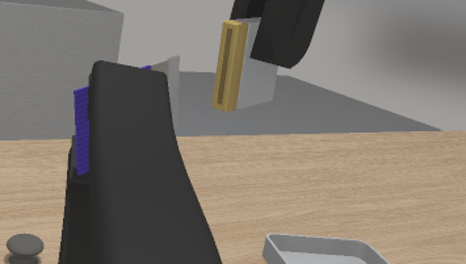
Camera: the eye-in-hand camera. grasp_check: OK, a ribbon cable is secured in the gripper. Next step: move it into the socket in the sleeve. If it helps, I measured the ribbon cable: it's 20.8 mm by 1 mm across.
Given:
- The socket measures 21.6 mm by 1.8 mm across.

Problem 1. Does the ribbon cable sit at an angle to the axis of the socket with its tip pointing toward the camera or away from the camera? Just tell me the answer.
Toward
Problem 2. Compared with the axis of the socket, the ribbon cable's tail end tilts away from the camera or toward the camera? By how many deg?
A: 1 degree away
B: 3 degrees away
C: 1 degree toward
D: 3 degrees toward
B
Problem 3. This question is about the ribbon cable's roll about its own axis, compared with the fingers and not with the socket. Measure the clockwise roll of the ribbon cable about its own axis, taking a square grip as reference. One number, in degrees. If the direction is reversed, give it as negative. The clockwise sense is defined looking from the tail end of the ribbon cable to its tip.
-22
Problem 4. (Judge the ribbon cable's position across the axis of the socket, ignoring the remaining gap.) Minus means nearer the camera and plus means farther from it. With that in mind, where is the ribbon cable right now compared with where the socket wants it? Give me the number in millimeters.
+0.9 mm
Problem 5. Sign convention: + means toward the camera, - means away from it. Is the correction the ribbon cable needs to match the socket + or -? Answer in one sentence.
The correction is +.
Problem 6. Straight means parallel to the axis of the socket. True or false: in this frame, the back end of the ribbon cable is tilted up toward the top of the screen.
False
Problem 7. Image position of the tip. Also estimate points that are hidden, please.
[177, 93]
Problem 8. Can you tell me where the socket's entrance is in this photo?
[223, 66]
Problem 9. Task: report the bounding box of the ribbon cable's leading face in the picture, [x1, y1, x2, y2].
[174, 55, 179, 130]
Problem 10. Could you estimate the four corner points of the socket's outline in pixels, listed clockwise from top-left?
[226, 28], [231, 29], [221, 104], [216, 102]
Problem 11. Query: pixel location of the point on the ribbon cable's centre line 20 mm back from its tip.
[119, 116]
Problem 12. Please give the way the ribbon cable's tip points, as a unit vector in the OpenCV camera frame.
[0.74, -0.25, 0.62]
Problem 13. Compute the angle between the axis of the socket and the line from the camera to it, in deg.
38
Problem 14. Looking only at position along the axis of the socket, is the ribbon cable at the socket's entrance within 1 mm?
No
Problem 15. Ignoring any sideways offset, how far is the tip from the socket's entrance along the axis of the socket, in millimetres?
19.6 mm
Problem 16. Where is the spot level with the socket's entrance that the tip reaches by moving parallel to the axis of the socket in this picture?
[224, 84]
